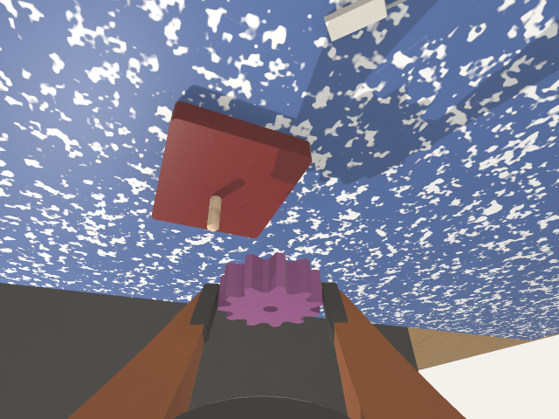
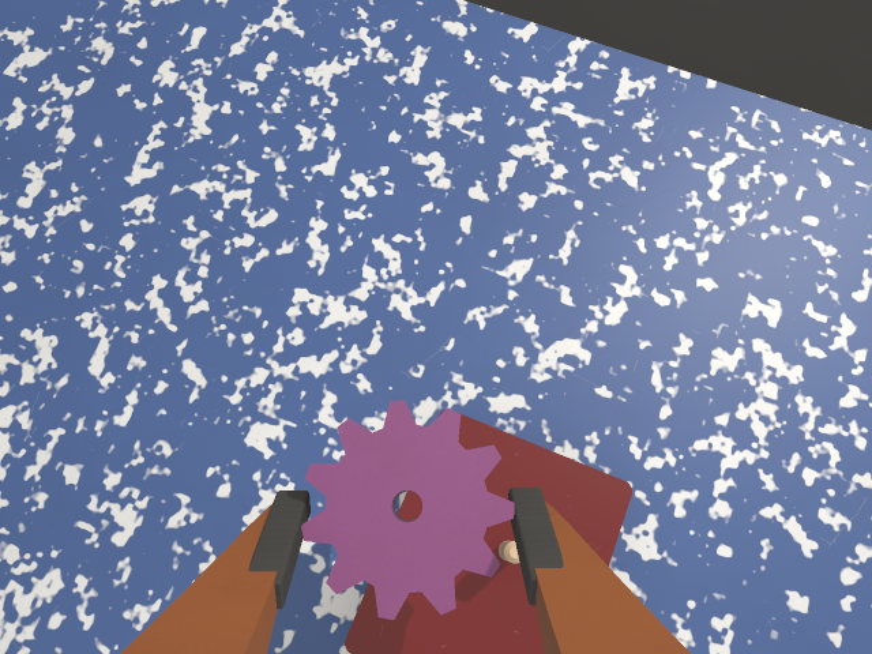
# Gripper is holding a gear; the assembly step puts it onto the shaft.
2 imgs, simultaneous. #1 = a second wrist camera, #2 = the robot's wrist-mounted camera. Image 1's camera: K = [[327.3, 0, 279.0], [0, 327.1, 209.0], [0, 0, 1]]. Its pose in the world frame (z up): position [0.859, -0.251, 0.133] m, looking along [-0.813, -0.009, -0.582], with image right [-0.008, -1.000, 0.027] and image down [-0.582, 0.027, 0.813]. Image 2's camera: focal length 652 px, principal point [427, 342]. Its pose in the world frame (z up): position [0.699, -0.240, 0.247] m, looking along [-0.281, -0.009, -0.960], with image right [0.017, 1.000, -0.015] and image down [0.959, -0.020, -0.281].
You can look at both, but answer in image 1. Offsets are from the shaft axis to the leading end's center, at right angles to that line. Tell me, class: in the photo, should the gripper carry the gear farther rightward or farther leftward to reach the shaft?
It should carry it farther leftward.

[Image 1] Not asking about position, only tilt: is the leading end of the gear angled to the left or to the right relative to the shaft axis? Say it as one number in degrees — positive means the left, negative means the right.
-1

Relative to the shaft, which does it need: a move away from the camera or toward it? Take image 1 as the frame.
toward

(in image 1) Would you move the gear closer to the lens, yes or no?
Yes

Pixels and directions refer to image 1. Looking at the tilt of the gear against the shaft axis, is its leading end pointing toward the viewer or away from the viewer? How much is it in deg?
2° away
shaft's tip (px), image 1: [212, 229]
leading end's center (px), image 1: [270, 277]
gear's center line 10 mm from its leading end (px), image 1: [270, 294]
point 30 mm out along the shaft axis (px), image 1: [207, 280]
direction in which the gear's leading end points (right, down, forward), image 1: [-0.01, -0.79, 0.62]
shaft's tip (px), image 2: [515, 552]
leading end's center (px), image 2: [409, 505]
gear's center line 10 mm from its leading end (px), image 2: [408, 505]
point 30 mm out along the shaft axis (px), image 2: [528, 555]
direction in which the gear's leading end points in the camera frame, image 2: [0.00, 0.24, 0.97]
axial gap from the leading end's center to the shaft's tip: 23.3 mm
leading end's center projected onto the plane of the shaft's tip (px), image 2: [412, 508]
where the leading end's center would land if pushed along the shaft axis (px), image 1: [270, 240]

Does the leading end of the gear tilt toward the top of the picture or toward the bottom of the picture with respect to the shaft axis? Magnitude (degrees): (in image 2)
3° up

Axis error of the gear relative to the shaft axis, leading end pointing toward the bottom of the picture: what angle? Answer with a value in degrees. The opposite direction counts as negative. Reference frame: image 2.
-3

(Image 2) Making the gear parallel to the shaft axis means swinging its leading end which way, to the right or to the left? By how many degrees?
1° right

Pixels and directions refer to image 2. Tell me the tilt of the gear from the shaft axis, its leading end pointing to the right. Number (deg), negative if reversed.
-1
